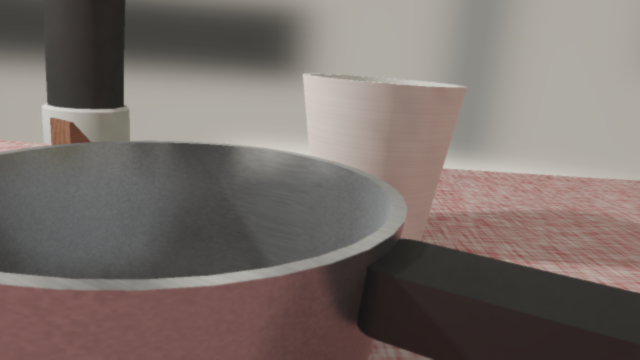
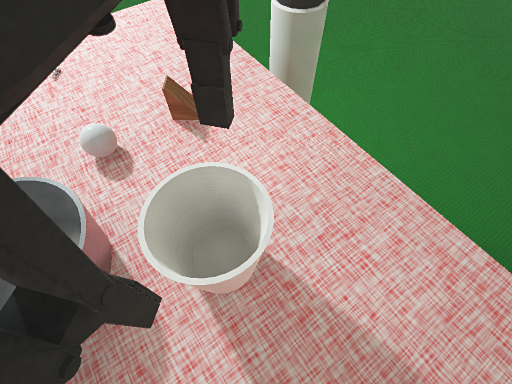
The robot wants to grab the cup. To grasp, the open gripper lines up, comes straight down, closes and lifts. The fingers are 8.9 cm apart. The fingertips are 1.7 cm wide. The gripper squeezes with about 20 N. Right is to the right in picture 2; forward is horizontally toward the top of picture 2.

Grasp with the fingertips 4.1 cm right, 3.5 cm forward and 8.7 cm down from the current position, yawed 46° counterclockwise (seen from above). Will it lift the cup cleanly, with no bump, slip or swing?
No
